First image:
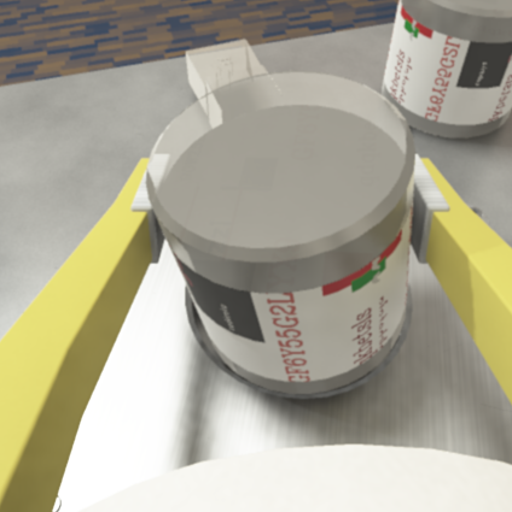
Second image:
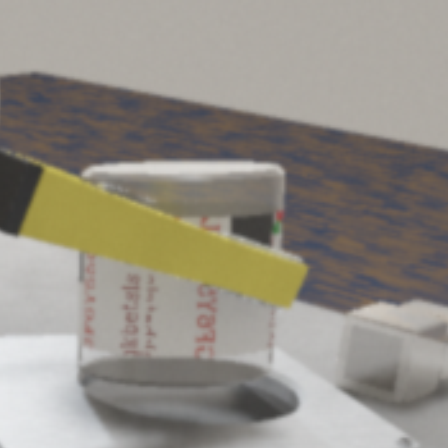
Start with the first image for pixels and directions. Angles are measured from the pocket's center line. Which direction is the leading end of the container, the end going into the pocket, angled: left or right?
right

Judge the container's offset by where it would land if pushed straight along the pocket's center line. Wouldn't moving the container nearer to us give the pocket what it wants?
No

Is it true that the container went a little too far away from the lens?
No

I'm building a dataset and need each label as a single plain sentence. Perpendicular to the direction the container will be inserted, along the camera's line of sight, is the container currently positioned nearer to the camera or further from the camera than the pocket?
It is positioned nearer to the camera.

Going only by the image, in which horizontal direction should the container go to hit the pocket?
Leftward

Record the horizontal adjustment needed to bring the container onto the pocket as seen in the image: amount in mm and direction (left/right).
2.1 mm left

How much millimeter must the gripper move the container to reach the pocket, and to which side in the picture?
2.1 mm to the left
